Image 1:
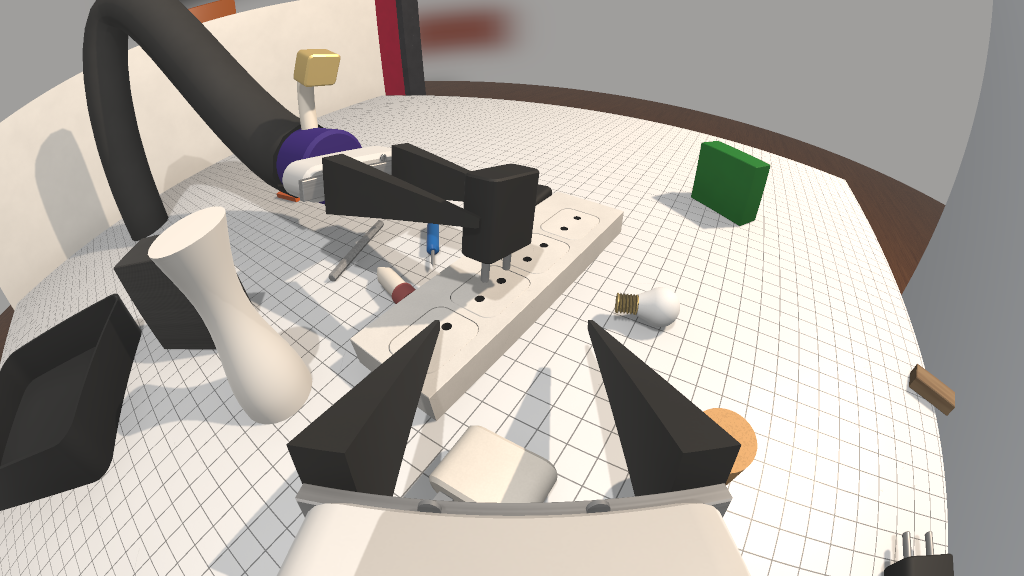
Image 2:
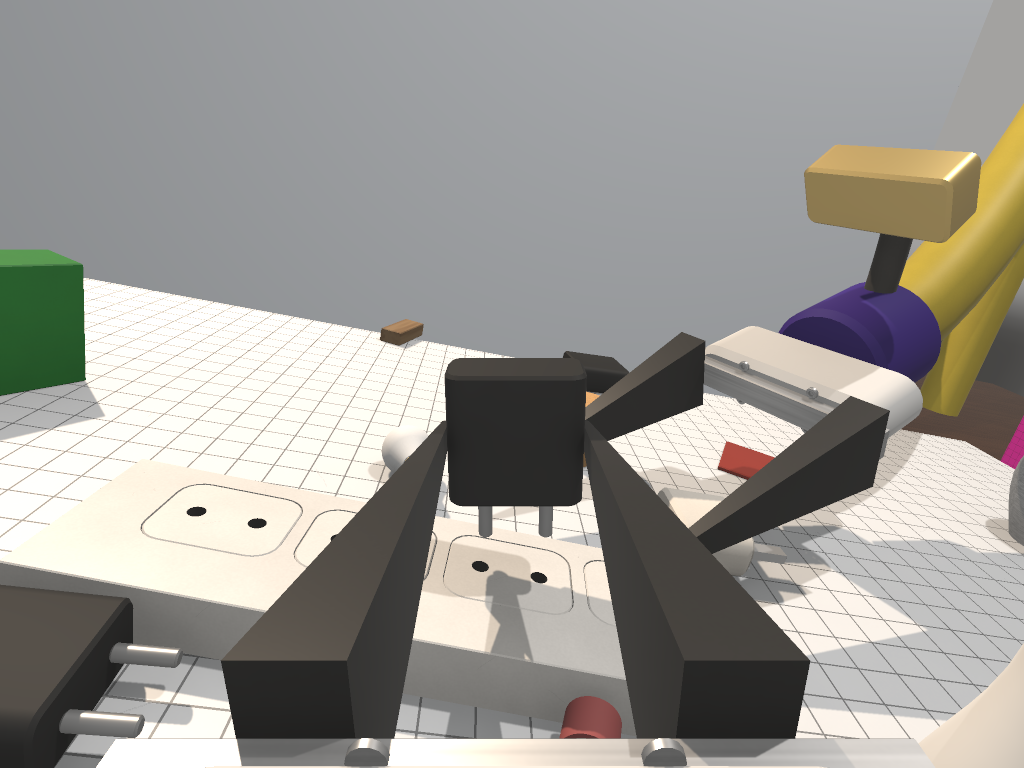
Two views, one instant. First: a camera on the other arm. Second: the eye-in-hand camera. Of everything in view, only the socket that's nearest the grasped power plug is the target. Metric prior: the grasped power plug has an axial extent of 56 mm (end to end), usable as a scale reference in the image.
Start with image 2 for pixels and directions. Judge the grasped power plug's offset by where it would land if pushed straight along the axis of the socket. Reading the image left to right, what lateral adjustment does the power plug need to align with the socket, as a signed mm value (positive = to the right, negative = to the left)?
+0.9 mm
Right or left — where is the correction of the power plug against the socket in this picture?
Right
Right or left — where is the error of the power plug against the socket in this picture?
Left
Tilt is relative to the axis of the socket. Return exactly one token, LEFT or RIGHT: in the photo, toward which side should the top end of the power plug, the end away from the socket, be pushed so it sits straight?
RIGHT
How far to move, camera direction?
3.8 mm toward the camera.
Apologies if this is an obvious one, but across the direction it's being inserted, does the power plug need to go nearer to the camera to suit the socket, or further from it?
nearer
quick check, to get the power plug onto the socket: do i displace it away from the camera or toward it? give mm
toward the camera, 3.8 mm
